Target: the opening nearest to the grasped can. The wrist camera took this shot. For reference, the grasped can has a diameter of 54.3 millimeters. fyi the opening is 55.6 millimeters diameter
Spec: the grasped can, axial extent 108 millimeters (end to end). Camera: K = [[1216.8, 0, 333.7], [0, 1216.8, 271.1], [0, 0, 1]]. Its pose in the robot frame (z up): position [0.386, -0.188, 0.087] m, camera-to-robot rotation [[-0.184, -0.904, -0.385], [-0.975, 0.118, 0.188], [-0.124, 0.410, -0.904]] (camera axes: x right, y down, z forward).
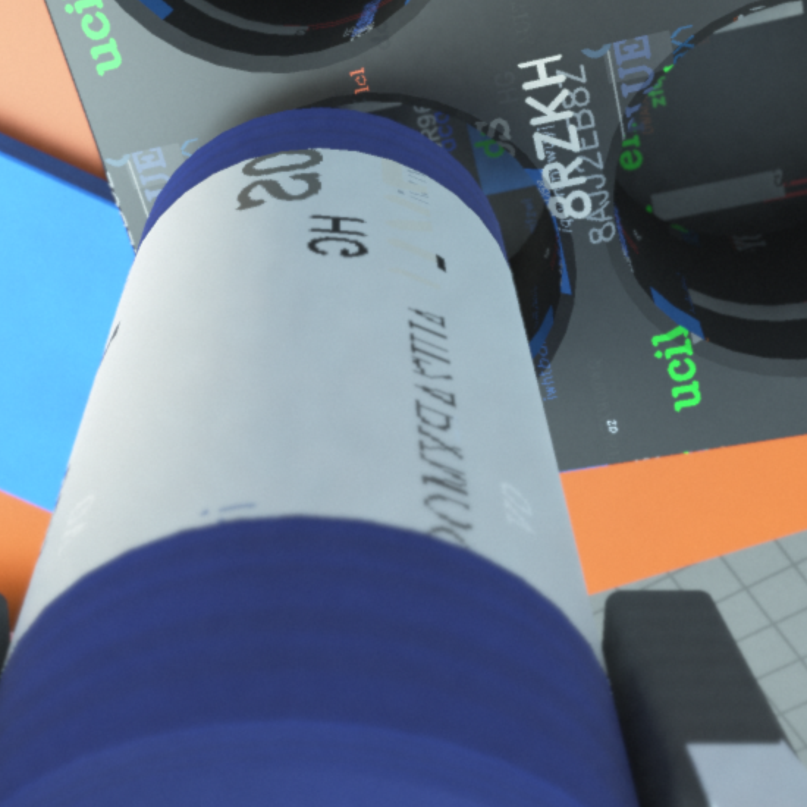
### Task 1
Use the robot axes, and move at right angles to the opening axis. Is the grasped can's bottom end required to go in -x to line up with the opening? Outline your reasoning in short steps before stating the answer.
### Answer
Move right ≈ 8.8 mm, along [-0.41, -0.91, 0.00]
Move away from the camera ≈ 1.4 mm, along [-0.91, 0.41, 0.00]
x: 8.8 × -0.41 + 1.4 × -0.91 = -4.9 mm
Answer: yes

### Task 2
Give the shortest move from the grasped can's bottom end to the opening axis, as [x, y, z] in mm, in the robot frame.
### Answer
[-4.9, -7.4, 0.0]

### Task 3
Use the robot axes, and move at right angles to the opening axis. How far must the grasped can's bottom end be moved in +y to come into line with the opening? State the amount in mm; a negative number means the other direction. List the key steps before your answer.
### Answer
Move right ≈ 8.8 mm, along [-0.41, -0.91, 0.00]
Move away from the camera ≈ 1.4 mm, along [-0.91, 0.41, 0.00]
y: 8.8 × -0.91 + 1.4 × 0.41 = -7.4 mm
Answer: -7.4

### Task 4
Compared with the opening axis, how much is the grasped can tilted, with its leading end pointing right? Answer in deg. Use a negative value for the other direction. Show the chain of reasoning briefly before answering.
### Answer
Leading end at [322, 272]
50 mm back along its center line: [314, 487]
If it were straight, that would be at [263, 455]
The difference has a component of 57.9 px right
At about 8.84 px/mm, that's 57.9 / 8.84 = 6.5 mm
Its tail end leans asin(6.5 / 50) = 7° that way, so its leading end points left
Answer: -7

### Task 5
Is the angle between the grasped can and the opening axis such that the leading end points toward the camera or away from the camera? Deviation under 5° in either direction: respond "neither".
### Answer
neither

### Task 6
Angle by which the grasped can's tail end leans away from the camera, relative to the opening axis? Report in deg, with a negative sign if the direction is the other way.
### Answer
3

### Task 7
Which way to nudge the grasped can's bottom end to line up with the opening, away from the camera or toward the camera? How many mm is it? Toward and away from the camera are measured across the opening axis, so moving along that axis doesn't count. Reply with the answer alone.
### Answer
away, 1.4 mm

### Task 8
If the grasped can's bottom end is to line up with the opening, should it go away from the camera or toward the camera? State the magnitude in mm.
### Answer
away, 1.4 mm
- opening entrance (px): [380, 279]
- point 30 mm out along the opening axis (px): [360, 374]
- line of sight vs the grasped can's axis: 29°
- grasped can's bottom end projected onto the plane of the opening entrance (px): [327, 256]
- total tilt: 8°
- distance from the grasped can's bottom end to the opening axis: 8.9 mm
